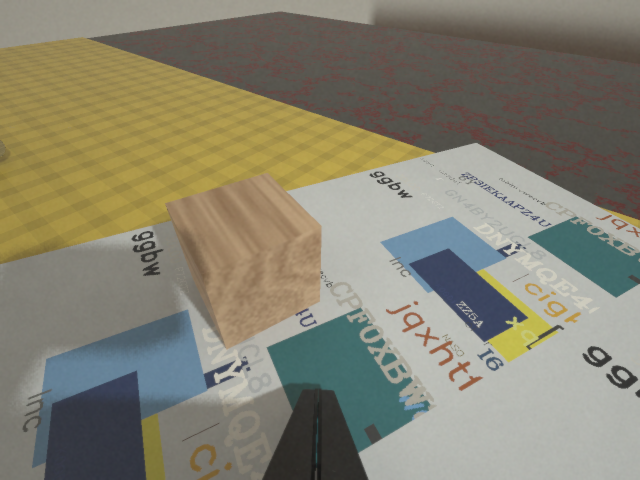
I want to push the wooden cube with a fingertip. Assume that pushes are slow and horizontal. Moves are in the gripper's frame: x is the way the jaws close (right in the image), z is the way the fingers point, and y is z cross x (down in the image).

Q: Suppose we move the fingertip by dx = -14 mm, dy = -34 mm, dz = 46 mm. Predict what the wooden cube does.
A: It slides, and turns counterclockwise by about 35° (seen from above).

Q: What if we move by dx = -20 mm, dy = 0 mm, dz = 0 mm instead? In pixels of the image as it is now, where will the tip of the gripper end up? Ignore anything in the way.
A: [260, 393]

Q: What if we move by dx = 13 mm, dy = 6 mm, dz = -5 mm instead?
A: [357, 422]
